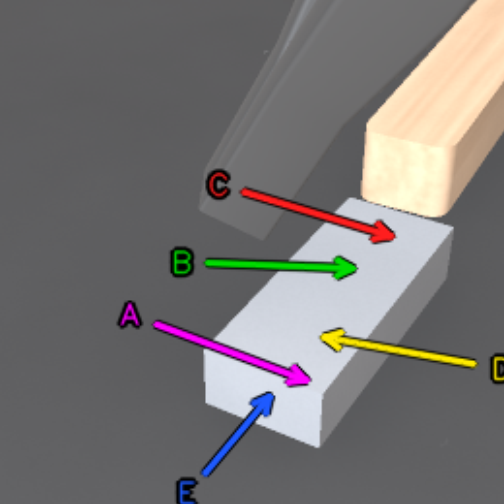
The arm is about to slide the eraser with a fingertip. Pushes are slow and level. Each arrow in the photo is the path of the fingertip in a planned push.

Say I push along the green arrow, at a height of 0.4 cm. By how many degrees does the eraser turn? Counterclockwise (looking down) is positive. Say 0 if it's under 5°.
-34
